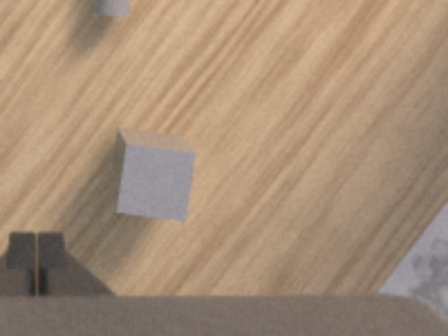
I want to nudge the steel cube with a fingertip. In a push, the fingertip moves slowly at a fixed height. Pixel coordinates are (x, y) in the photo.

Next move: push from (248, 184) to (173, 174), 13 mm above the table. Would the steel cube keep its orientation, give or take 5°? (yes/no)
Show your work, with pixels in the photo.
In the photo, it goes mostly left.
The center of mass is at (150, 172).
The push's line passes through the center of mass.
Pushing left, through the center of mass, slides it with almost no turn.
Answer: yes
